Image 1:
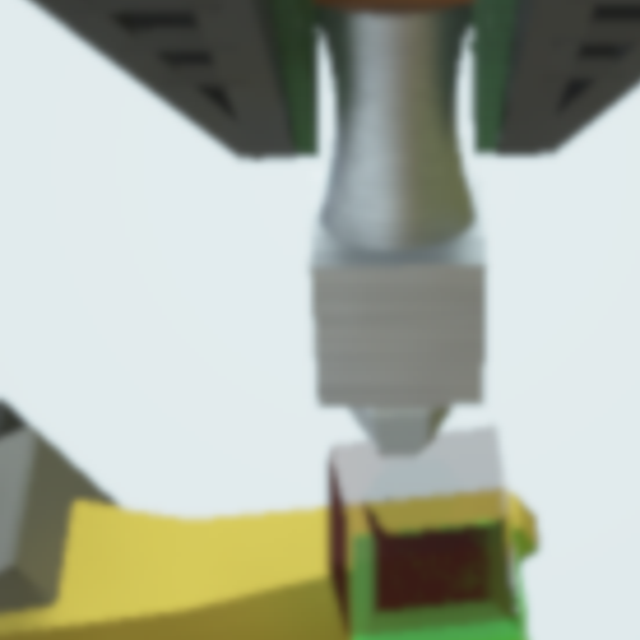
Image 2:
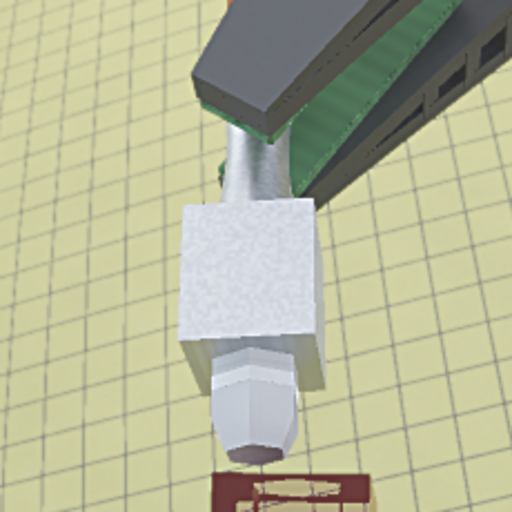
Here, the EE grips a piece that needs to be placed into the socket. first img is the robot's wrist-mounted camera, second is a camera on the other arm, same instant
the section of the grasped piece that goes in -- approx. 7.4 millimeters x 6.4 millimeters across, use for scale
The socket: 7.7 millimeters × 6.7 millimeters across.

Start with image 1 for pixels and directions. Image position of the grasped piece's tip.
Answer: [401, 435]
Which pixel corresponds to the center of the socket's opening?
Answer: [414, 493]
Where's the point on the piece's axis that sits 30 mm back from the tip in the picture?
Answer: [395, 80]
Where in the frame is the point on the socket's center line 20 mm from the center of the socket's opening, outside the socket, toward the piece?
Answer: [368, 287]
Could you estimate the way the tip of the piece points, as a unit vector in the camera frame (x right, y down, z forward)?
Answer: [0.02, 0.83, 0.56]
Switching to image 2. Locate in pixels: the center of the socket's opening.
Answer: [299, 488]
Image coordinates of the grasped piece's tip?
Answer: [255, 455]
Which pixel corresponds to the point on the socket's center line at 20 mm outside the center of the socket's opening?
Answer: [305, 247]
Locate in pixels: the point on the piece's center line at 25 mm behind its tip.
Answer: [257, 183]
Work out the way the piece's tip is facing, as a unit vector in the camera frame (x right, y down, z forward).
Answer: [0.05, 0.93, -0.37]
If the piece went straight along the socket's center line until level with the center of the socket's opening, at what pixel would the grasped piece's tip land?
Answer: [254, 487]
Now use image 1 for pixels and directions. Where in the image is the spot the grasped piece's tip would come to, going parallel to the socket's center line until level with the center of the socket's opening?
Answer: [406, 459]
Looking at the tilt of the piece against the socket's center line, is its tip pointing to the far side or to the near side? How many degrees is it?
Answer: near side, 2°
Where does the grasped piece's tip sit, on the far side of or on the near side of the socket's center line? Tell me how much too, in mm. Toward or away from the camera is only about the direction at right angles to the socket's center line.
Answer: far side, 3.5 mm
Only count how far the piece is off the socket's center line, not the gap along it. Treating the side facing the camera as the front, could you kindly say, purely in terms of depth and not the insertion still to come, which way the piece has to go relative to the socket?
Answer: Toward the front
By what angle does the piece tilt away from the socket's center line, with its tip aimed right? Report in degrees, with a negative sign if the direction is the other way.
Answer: -8
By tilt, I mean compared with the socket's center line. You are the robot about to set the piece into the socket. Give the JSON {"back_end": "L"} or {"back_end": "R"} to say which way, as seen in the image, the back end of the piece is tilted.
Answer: {"back_end": "R"}
